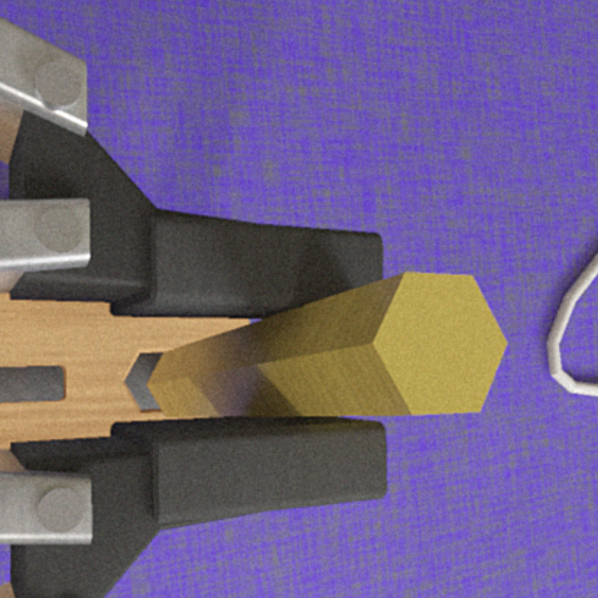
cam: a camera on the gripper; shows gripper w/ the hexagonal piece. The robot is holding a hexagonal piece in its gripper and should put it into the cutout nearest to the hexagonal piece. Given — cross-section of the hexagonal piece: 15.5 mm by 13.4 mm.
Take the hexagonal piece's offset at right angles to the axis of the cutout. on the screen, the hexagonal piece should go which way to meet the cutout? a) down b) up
b

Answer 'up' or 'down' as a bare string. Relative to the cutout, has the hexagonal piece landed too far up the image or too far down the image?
down

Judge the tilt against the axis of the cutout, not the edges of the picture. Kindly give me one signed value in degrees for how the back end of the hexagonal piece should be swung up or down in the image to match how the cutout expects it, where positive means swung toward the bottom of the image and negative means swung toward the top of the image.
+2°

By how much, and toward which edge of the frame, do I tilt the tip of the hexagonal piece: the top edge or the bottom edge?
2° toward the top edge

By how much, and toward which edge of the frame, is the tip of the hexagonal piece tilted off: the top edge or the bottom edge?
2° toward the bottom edge
